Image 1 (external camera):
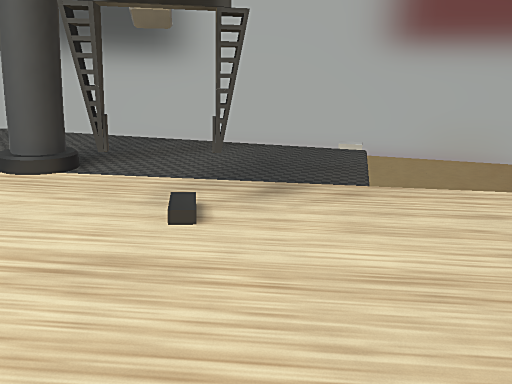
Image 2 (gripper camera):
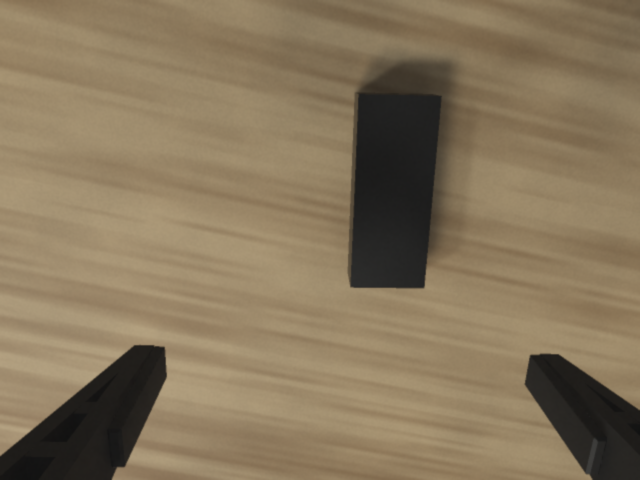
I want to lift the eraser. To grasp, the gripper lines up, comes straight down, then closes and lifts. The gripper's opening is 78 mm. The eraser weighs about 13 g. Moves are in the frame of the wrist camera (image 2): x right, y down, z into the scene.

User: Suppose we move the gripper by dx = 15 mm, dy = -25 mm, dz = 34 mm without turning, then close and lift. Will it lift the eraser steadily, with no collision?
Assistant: No

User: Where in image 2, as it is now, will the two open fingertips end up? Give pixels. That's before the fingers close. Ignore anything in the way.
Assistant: (255, 244) and (530, 252)

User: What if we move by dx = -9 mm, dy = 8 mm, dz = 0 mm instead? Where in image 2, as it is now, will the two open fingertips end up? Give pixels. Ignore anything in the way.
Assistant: (123, 397) and (484, 404)

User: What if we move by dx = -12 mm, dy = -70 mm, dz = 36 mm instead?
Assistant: (162, 83) and (436, 93)

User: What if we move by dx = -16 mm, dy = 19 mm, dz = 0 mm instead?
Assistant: (90, 448) and (451, 454)

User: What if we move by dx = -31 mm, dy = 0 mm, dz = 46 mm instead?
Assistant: (108, 325) and (365, 331)
